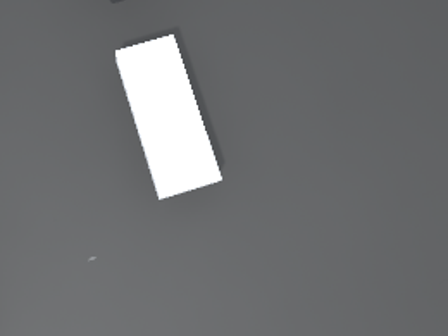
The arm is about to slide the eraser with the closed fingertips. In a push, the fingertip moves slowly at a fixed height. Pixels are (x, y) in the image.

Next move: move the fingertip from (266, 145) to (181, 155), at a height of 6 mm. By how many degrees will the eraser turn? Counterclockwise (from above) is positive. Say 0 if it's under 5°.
-26
